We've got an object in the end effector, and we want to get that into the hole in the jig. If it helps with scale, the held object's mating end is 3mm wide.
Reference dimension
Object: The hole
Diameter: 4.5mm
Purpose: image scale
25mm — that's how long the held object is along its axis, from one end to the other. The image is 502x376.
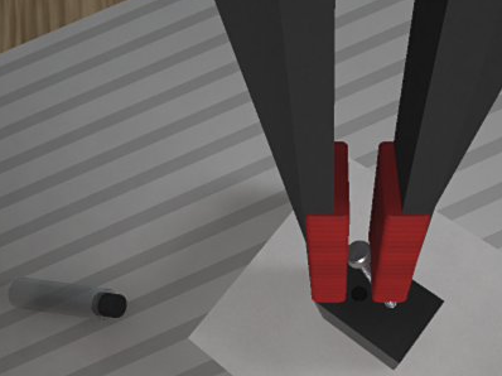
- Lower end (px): (391, 303)
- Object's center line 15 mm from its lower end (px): (372, 275)
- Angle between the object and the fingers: 24°
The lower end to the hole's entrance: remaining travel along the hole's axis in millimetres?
Can't tell exactly when looking along the axis: about 2 to 14 mm. A look from the side would help.
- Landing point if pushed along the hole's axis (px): (390, 307)
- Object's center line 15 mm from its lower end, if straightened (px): (394, 287)
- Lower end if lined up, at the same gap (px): (358, 288)
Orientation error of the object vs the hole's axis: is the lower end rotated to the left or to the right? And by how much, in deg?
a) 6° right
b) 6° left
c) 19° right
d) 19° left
c
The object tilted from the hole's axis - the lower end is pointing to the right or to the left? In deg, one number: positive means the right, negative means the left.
19
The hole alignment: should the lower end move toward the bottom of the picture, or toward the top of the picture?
Up
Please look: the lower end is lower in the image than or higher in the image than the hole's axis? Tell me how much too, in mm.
4 mm lower
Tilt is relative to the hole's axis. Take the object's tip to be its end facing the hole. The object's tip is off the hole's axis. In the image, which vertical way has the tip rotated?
Down
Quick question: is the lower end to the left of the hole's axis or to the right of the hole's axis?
Right
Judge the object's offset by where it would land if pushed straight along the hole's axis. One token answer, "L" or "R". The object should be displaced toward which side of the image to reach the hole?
L
